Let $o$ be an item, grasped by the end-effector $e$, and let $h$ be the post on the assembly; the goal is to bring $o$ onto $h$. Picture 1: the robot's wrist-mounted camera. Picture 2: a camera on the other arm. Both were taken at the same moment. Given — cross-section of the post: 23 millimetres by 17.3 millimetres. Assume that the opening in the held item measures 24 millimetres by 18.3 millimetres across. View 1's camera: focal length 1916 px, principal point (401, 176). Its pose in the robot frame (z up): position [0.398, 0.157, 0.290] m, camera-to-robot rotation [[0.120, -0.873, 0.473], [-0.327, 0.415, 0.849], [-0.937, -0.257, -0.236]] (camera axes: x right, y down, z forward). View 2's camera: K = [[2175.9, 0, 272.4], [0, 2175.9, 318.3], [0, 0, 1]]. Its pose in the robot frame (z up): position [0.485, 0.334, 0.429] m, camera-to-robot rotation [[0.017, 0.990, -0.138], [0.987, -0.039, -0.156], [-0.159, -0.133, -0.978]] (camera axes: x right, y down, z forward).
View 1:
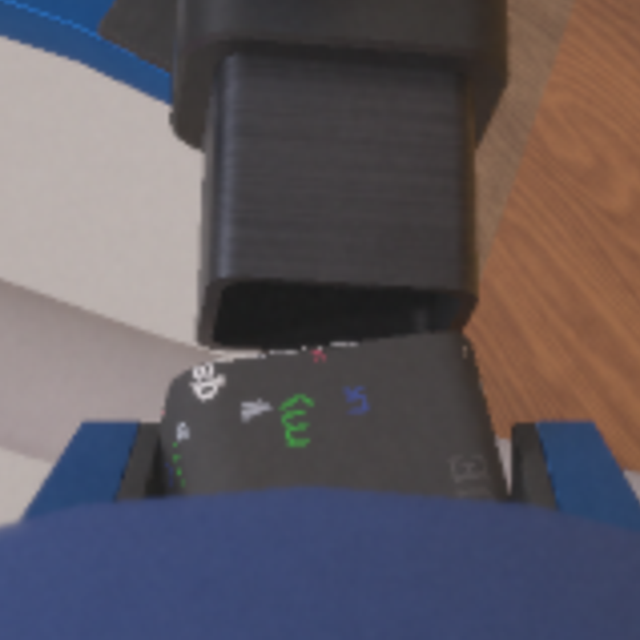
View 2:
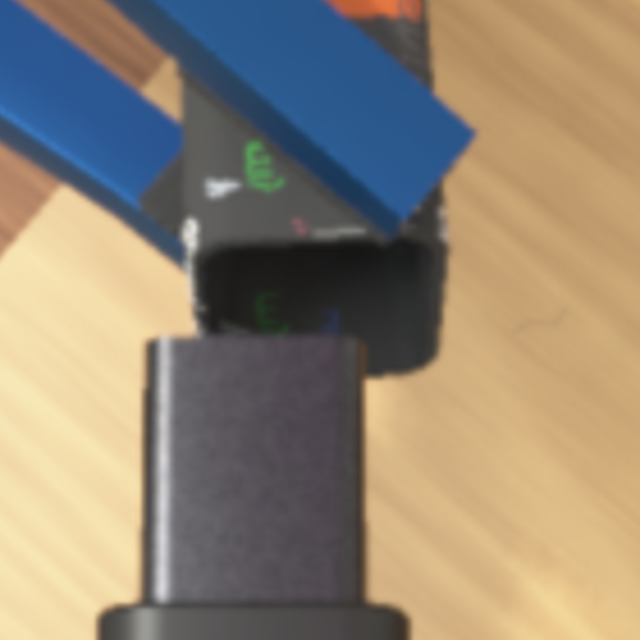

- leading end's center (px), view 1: (311, 391)
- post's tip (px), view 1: (333, 321)
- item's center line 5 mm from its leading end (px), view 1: (322, 444)
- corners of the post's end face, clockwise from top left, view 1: (208, 274), (485, 291), (445, 363), (192, 349)
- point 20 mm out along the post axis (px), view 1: (331, 548)
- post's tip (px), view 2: (255, 371)
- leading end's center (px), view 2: (318, 313)
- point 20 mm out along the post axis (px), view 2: (255, 142)
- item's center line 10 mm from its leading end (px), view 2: (312, 208)
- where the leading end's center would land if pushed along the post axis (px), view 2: (318, 368)
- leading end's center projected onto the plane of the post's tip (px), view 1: (312, 342)
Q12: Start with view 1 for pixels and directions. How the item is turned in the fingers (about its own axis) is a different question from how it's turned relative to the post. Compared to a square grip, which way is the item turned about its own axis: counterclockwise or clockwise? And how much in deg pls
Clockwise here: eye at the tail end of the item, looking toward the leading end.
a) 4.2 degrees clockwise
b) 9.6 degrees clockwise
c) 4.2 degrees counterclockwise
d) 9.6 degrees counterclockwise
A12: b
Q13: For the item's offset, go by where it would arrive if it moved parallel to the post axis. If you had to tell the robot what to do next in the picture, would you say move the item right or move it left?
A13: I'd say move it right.
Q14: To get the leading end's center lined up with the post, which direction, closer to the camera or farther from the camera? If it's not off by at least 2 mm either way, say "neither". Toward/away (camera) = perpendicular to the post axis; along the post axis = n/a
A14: closer
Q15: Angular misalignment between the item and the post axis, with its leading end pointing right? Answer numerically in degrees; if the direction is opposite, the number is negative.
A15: -12.1
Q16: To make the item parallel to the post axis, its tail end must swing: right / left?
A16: left
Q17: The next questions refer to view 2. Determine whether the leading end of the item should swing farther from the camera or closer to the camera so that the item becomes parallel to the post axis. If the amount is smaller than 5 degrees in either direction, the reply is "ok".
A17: farther
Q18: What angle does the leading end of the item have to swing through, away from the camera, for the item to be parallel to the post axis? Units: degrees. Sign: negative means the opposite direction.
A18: 11.9
